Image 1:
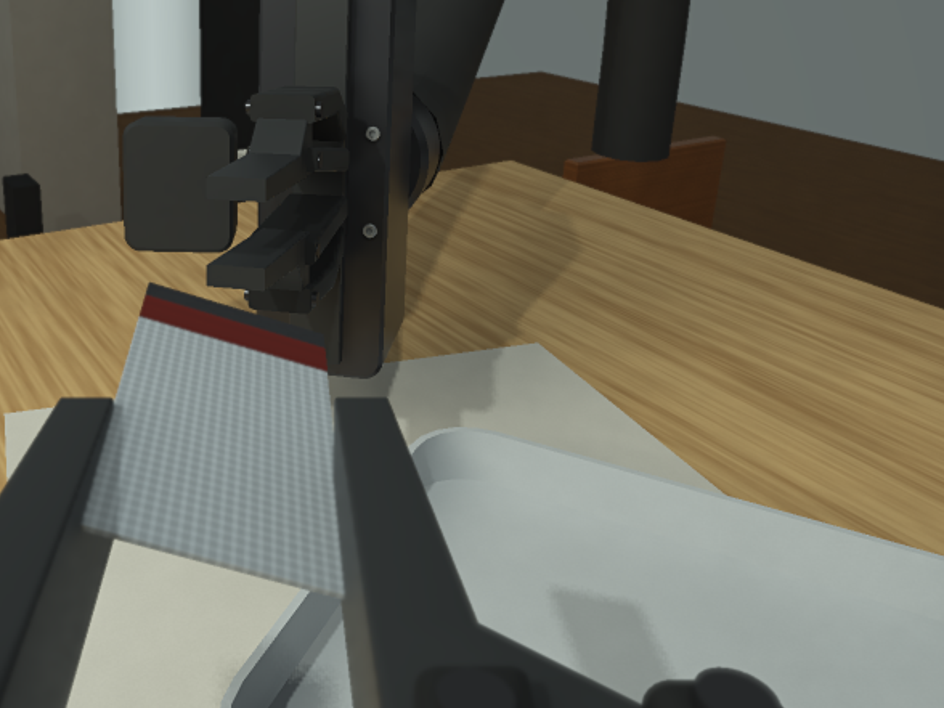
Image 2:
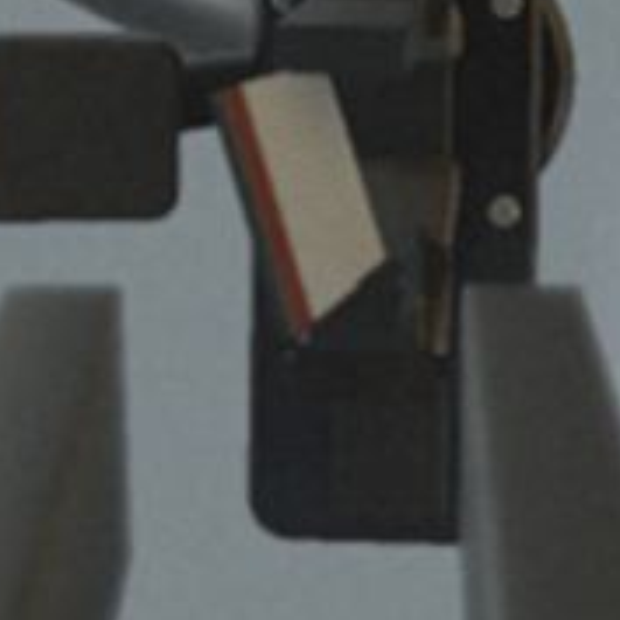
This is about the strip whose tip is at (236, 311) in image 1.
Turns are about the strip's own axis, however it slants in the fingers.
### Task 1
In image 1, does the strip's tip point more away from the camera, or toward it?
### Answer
Away
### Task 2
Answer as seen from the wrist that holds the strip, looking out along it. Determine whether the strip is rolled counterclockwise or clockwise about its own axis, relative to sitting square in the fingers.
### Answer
Clockwise
